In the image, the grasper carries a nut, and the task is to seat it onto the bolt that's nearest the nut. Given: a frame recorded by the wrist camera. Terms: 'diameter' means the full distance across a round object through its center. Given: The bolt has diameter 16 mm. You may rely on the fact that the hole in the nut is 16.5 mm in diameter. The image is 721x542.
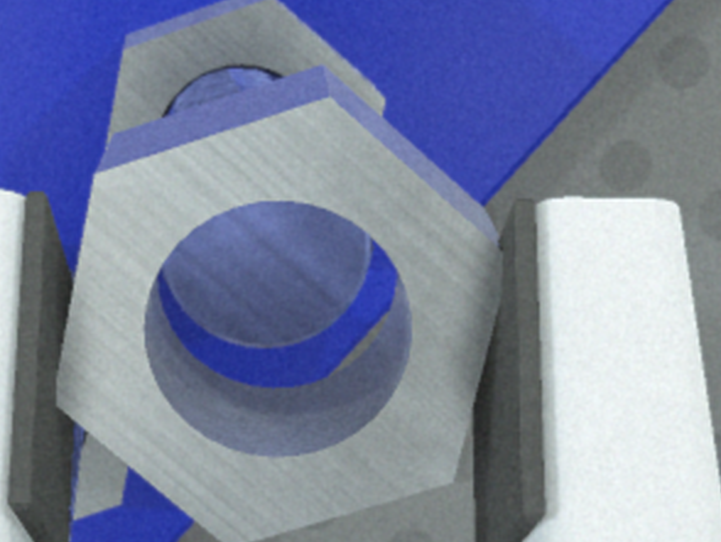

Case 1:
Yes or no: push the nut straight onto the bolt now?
No. Tilt the nut's tail end 3 degrees to the right, pivoting on its leading end. Then slide it straight on.
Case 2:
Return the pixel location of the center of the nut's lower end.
(276, 274)
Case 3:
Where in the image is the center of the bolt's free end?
(266, 248)
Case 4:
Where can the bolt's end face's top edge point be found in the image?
(267, 150)
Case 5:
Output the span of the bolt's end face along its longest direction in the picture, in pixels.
198 px
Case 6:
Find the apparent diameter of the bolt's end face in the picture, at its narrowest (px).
191 px
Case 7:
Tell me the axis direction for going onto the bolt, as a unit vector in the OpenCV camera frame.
[-0.02, -0.26, 0.97]
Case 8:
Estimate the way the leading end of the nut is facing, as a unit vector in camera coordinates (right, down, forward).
[0.04, -0.28, 0.96]
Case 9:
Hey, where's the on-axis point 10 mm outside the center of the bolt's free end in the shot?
(275, 281)
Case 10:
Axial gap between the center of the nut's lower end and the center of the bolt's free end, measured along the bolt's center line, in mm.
Unclear from nearly end-on: roughly 6 to 20 mm. A side view would help.
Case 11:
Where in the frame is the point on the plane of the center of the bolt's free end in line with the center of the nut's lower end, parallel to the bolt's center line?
(269, 249)
